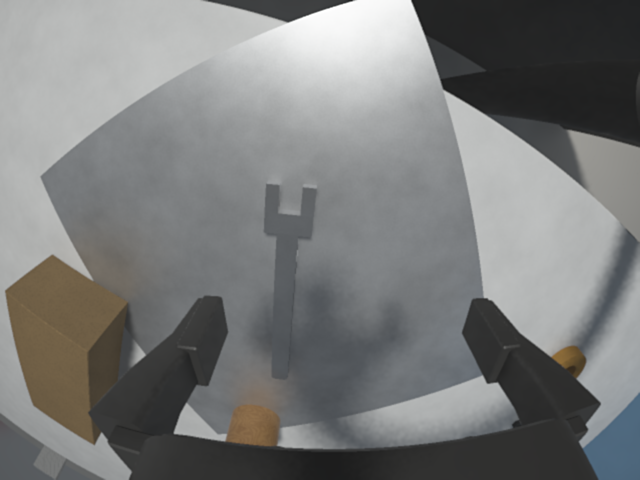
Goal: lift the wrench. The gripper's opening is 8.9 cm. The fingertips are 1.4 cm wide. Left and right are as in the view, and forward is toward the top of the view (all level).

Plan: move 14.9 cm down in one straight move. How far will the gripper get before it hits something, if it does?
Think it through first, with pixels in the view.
Path of the gripper's tip: [349, 319] to [336, 198]
Height above the table: 13.7 cm to -1.2 cm
After 12.8 cm, a finger hits the wrench at [266, 215].
Answer: About 12.8 cm

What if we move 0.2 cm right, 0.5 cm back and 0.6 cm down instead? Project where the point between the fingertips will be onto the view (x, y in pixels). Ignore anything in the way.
[352, 320]

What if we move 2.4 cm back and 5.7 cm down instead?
[340, 289]

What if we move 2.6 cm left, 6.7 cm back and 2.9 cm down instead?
[292, 380]

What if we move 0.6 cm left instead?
[331, 319]
